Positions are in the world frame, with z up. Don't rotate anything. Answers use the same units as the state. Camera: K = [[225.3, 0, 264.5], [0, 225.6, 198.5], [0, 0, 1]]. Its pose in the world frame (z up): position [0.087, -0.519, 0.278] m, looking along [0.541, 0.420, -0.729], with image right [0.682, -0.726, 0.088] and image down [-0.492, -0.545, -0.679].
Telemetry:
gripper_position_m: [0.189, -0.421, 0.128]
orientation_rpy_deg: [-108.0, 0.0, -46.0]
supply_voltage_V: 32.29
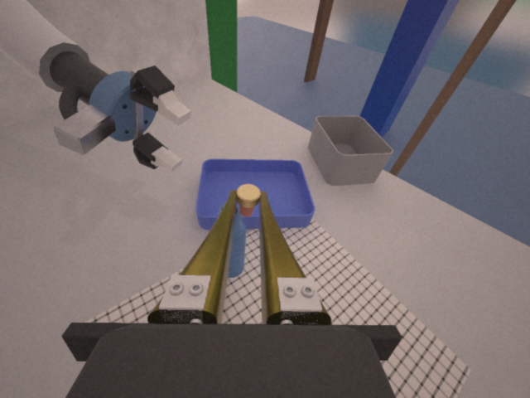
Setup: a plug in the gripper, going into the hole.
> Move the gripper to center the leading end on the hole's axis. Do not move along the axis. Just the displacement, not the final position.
[-0.009, 0.013, 0.000]
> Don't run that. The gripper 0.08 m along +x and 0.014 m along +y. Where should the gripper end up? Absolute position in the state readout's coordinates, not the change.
[0.269, -0.407, 0.128]
